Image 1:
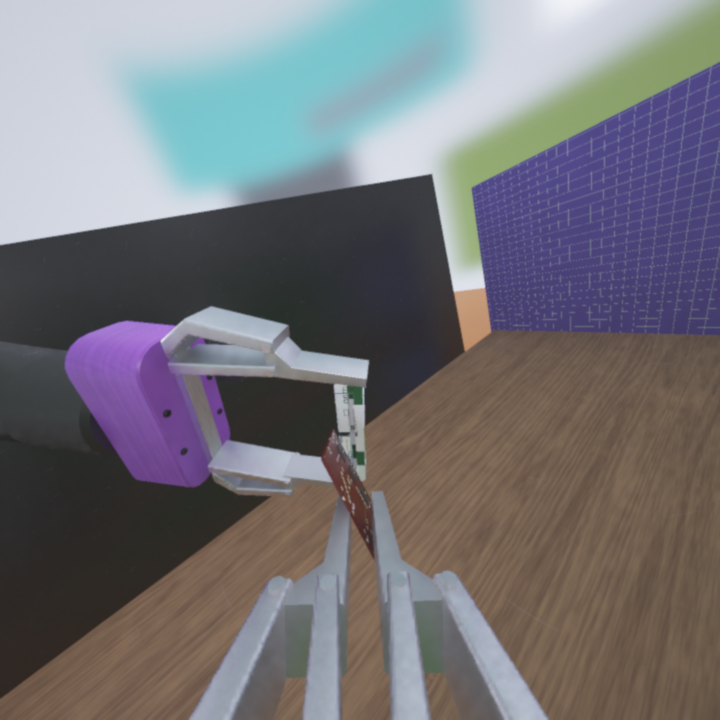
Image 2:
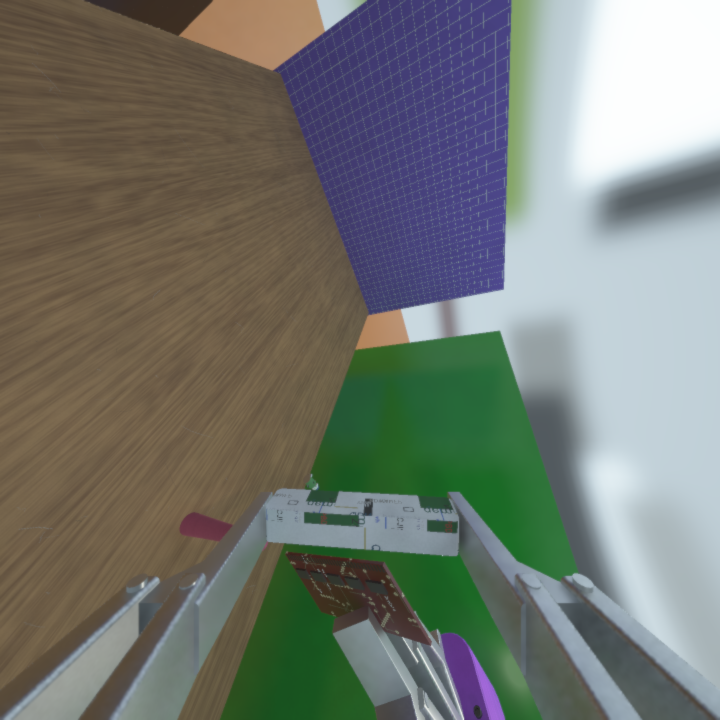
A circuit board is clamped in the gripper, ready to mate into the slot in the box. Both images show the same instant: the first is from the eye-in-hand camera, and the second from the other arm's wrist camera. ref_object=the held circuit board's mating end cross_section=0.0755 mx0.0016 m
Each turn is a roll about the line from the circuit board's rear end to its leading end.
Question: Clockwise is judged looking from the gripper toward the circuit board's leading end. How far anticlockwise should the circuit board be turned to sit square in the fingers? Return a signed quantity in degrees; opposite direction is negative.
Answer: -26
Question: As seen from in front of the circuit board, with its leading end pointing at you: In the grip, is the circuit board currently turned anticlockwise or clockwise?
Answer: Clockwise
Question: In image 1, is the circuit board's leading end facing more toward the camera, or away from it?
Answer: Away
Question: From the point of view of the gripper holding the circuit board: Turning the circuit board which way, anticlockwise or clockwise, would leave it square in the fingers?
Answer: Clockwise
